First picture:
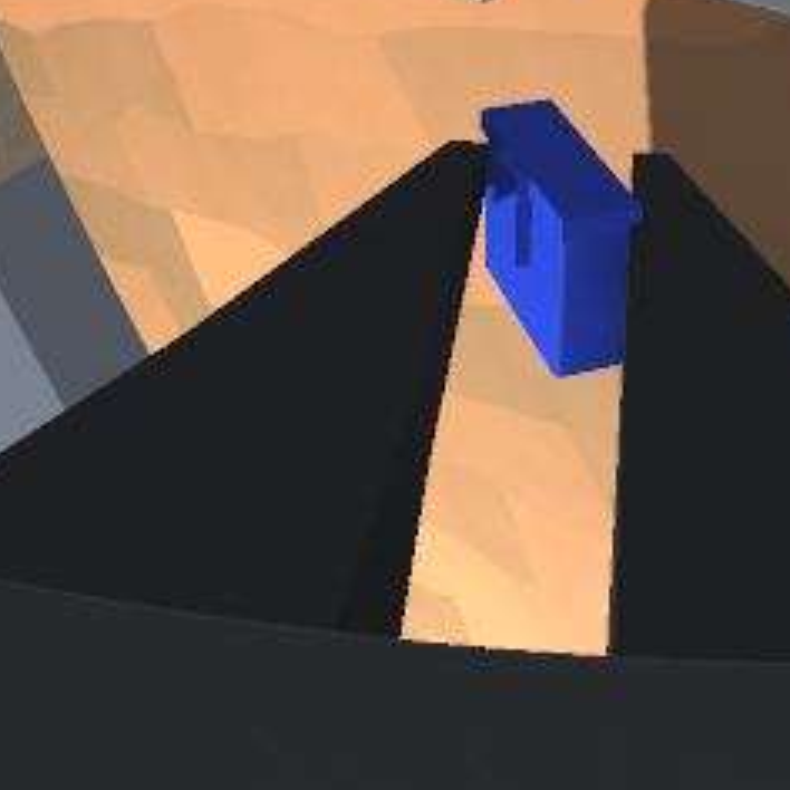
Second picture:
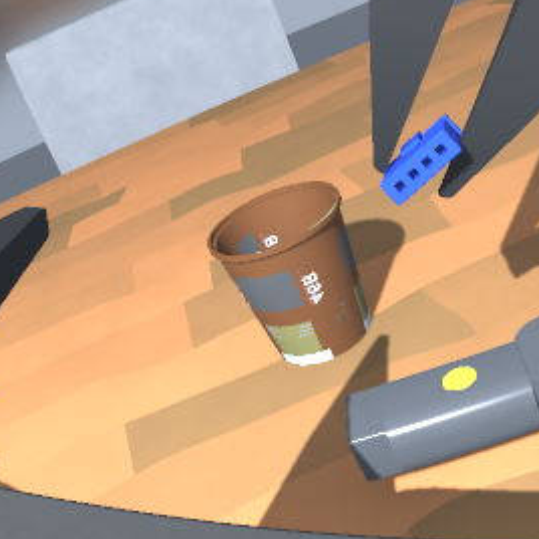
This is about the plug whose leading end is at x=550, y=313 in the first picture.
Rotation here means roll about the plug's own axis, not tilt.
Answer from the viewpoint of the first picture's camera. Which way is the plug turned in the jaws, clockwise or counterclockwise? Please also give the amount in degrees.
25° counterclockwise
